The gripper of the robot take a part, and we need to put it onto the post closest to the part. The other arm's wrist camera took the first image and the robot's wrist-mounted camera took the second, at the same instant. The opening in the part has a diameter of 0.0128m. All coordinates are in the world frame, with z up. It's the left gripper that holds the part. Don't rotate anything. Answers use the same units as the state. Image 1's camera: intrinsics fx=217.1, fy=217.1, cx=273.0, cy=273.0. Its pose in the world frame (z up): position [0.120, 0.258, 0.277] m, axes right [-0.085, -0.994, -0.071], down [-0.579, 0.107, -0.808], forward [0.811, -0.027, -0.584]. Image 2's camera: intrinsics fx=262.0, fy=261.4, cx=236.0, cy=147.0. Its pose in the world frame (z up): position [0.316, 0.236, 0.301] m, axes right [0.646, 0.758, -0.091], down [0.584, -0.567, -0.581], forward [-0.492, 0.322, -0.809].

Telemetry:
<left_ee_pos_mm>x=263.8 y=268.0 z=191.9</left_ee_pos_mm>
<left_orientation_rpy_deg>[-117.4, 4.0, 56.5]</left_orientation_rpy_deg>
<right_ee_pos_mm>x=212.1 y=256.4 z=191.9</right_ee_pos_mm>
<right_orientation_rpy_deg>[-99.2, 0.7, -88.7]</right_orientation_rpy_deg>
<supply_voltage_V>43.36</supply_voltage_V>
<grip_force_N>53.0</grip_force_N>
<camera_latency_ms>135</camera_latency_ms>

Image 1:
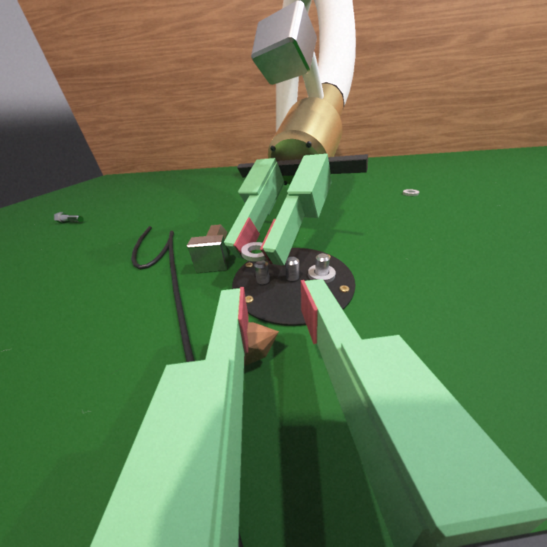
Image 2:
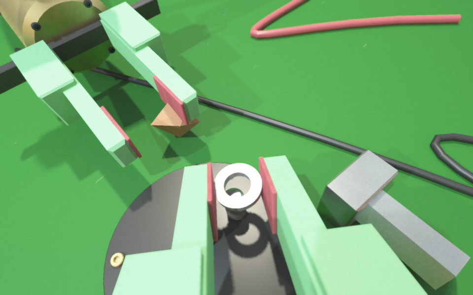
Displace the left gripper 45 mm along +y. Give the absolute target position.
x=263.8 y=313.0 z=191.9
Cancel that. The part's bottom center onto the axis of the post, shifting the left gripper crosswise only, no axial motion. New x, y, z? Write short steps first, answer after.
Now at x=263.8 y=268.0 z=191.9
Move by x=-1.8 y=-2.9 z=0.0
x: 263.8 - 1.8 = 262.0
y: 268.0 - 2.9 = 265.1
z: 191.9 + 0.0 = 191.9
Answer: x=262.0 y=265.1 z=191.9
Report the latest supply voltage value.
43.36 V
